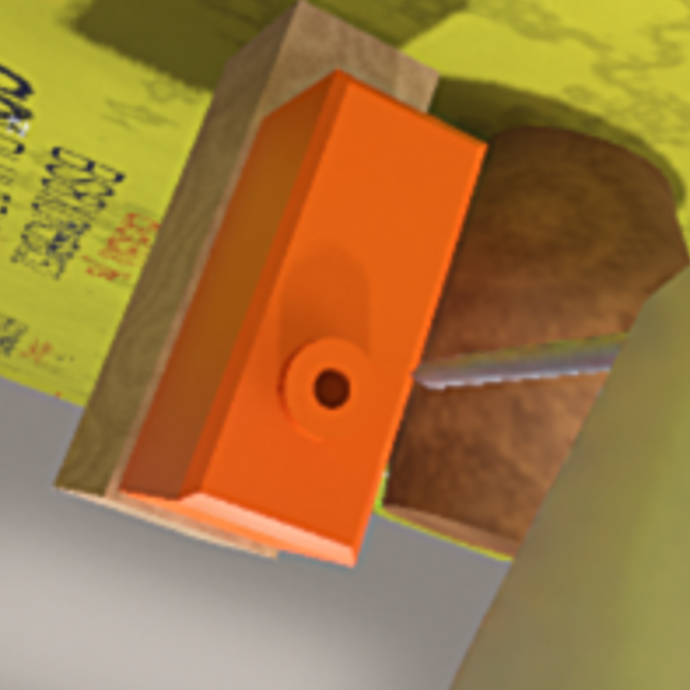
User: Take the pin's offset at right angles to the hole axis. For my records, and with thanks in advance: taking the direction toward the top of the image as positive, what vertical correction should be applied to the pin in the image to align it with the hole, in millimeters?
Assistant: -0.8 mm
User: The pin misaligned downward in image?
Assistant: No
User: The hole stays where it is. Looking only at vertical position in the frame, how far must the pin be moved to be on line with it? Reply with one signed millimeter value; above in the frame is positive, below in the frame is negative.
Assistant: -0.8 mm
